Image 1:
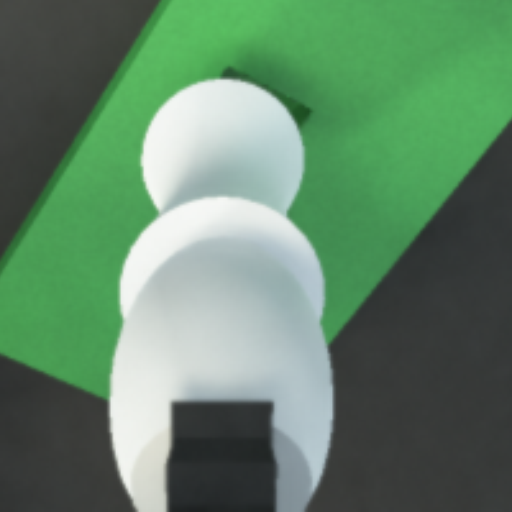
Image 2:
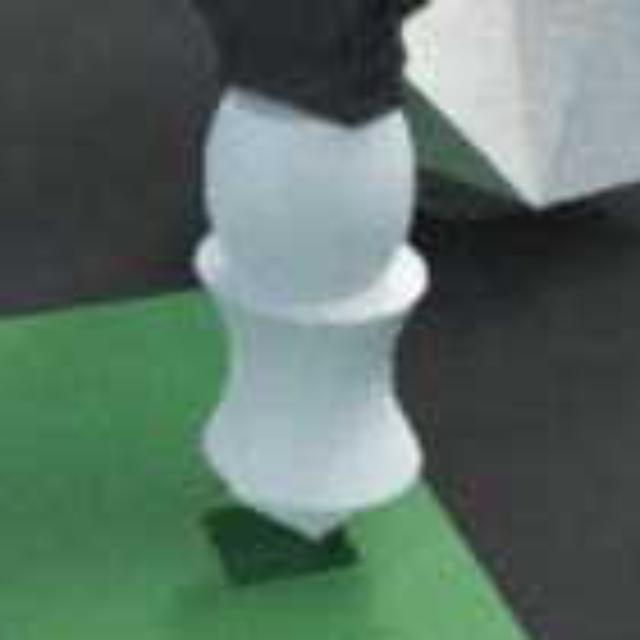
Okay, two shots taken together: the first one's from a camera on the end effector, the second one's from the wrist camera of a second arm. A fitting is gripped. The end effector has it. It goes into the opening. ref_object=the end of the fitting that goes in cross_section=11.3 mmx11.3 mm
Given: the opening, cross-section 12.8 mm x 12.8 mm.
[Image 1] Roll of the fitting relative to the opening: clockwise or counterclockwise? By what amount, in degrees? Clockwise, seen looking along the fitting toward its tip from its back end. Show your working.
Across its tip, its midline runs from [180, 135] to [266, 135]
Matched to the opening, that would run from [186, 116] to [259, 154]
So it's rolled about 30° counterclockwise
Answer: 30° counterclockwise

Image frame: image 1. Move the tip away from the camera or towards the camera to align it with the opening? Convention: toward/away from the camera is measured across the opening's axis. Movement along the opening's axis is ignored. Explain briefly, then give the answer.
Image 1: tip at [223, 135], opening at [245, 126]
Image 2: tip at [311, 493], opening at [278, 537]
Let g be the gap along the axis, d the offset away from image 1's camera, and s the offset to the right in image 1
s ≈ -2.8 mm
In image 1 it looks 1.0 mm out along the axis: 0.56 g + 0.83 d + 0.02 s = 1.0
In image 2 it looks 4.3 mm out along the axis: 0.81 g + 0.39 d - 0.44 s = 4.3
Solving: g = 4.7 mm, d = -1.9 mm
Answer: away

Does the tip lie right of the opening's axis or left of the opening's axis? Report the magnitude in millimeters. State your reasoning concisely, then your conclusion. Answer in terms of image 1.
Tip at [223, 135], opening at [245, 126]
Gap along the axis ≈ 4.7 mm
Pushed straight in, it lands at [223, 114]
Its miss has a component of 21.4 px left
Scale that way ≈ 7.63 px/mm
Offset = 21.4 / 7.63 = 2.8 mm
Answer: 2.8 mm left

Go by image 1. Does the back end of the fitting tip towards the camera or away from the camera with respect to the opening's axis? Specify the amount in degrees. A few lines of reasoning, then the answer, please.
If it were straight, the fitting would be seen about 35° from end-on
It's seen about 35° from end-on
Its back end leans 35 - 35 = 0°
Answer: 0°
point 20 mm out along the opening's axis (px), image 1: [248, 236]
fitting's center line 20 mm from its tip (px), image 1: [222, 255]
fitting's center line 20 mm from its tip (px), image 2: [310, 317]
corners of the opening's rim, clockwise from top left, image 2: [198, 513], [319, 490], [360, 562], [234, 587]
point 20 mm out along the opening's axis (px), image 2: [276, 365]
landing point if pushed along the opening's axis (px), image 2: [311, 532]
